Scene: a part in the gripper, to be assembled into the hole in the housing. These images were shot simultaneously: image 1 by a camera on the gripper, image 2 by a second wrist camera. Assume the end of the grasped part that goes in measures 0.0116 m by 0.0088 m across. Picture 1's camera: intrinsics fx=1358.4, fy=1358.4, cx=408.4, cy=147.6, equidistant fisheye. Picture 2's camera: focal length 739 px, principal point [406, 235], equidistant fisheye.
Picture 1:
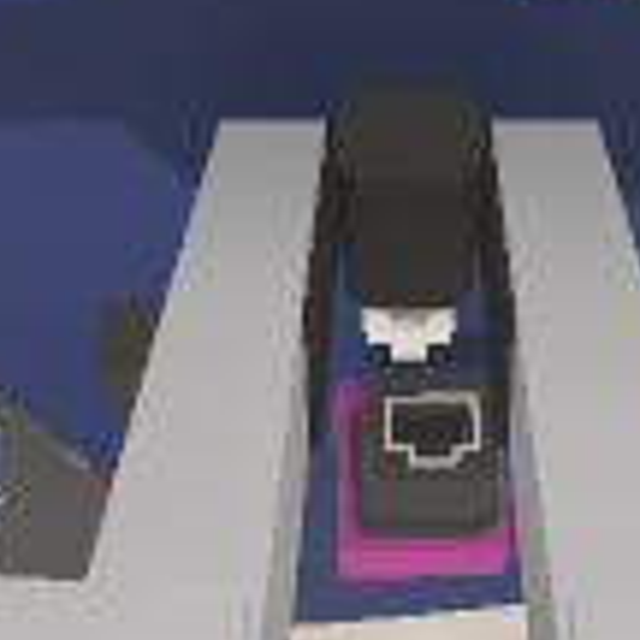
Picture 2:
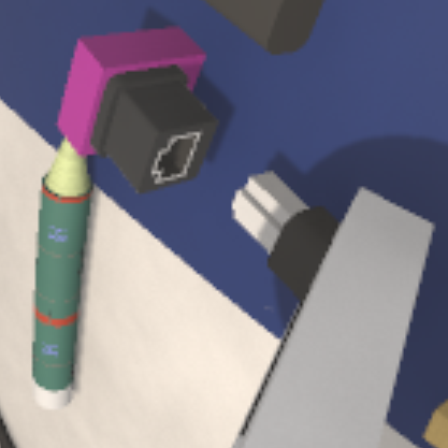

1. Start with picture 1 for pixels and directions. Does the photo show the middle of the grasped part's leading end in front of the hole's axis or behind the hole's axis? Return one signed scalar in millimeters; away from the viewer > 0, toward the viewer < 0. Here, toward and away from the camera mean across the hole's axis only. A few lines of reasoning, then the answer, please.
Picture 1: leading end at [408, 324], hole at [432, 422]
Picture 2: leading end at [251, 193], hole at [178, 157]
Let g be the gap along the axis, d the offset away from picture 1's camera, and s the offset to the right in picture 1
s ≈ -5.6 mm
In picture 1 it looks 12.8 mm out along the axis: 0.43 g + 0.9 d + 0.03 s = 12.8
In picture 2 it looks 17.0 mm out along the axis: 0.85 g + 0.44 d + 0.31 s = 17.0
Solving: g = 19.4 mm, d = 5.2 mm
So: 5.2
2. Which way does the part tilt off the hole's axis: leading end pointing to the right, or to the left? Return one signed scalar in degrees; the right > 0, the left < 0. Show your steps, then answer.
Leading end at [408, 324]
30 mm back along its center line: [408, 204]
If it were straight, that would be at [425, 202]
The difference has a component of 16.0 px to the left
At about 8.31 px/mm, that's 16.0 / 8.31 = 1.9 mm
Its tail end leans asin(1.9 / 30) = 4° that way, so its leading end points to the right
So: 4
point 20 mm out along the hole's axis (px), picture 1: [444, 360]
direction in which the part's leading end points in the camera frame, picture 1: [0.00, 0.59, 0.81]
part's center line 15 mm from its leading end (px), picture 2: [294, 236]
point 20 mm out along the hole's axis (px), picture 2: [227, 214]
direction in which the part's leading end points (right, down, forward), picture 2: [-0.70, -0.64, 0.32]
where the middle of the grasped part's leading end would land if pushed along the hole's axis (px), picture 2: [202, 138]
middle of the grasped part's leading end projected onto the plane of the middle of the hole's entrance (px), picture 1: [400, 388]
